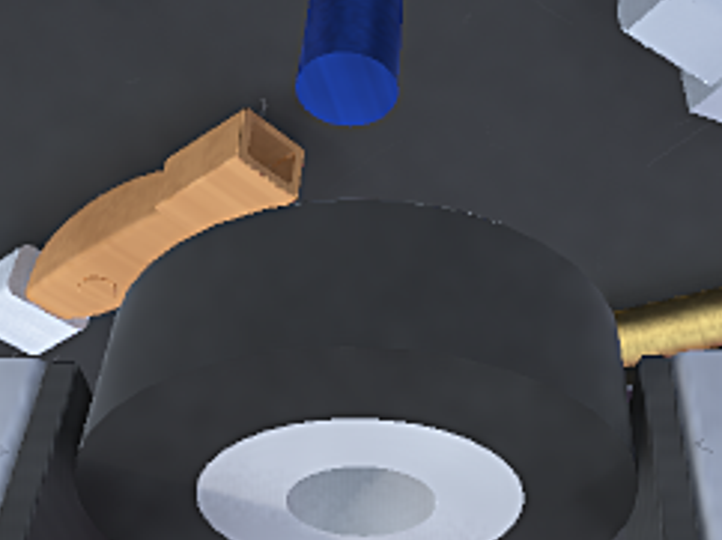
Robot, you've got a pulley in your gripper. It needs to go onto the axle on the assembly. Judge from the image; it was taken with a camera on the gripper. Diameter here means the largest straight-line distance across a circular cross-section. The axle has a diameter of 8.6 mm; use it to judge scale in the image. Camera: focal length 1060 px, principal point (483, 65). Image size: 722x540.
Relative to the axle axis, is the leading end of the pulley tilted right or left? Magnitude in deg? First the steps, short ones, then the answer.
Leading end at (371, 352)
10 mm back along its center line: (361, 498)
If it were straight, that would be at (361, 498)
The difference has a component of 0.4 px right
At about 16.79 px/mm, that's 0.4 / 16.79 = 0.0 mm
Its back end leans asin(0.0 / 10) = 0° that way
=> 0°

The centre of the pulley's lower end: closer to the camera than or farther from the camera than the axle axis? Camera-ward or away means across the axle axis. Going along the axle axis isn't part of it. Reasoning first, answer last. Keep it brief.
Leading end at (371, 352), axle at (347, 90)
Gap along the axis ≈ 25.8 mm
Pushed straight on, it lands at (389, 87)
Its miss has a component of 6.4 px closer to the camera
Scale that way ≈ 8.53 px/mm
Offset = 6.4 / 8.53 = 0.8 mm
=> Closer

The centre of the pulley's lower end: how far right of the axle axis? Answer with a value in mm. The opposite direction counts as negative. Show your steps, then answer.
Leading end at (371, 352), axle at (347, 90)
Gap along the axis ≈ 25.8 mm
Pushed straight on, it lands at (389, 87)
Its miss has a component of 41.9 px right
Scale that way ≈ 11.85 px/mm
Offset = 41.9 / 11.85 = 3.5 mm
=> 3.5
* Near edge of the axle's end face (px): (349, 52)
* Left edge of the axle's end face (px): (295, 85)
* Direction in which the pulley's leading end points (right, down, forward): [-0.02, -0.67, 0.74]
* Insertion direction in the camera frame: [-0.02, -0.67, 0.74]
